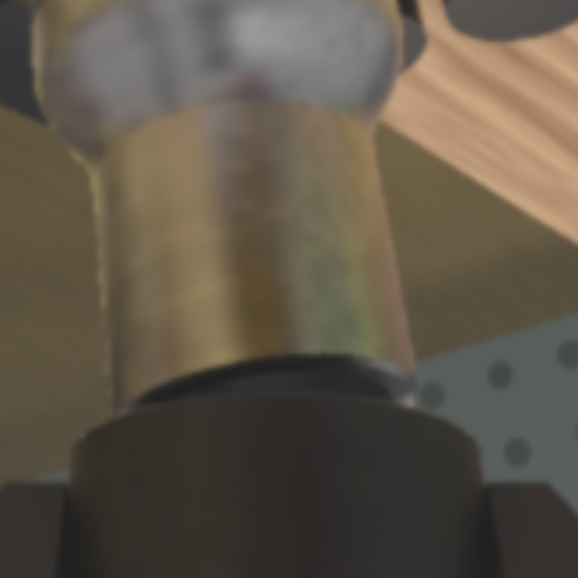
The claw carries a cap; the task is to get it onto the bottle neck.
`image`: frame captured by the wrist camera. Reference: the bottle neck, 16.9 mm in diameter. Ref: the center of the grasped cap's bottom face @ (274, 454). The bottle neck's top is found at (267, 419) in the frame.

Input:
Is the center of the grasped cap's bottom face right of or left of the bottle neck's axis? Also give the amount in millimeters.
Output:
Right, 0.2 mm
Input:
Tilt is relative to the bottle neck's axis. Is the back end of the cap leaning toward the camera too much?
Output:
No
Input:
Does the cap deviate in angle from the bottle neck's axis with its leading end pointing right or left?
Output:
Right
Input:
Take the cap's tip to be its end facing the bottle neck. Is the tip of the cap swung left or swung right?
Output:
It's swung right.
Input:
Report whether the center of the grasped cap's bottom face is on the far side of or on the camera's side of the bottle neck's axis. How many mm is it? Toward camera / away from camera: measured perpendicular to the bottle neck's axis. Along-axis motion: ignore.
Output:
Camera's side, 2.7 mm
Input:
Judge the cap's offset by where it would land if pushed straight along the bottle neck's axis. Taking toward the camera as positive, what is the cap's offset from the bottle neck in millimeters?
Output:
2.7 mm
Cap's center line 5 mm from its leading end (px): (276, 557)
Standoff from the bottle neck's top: 2.7 mm
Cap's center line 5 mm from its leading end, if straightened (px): (288, 555)
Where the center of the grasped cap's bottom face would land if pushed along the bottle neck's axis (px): (267, 401)
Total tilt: 7 deg
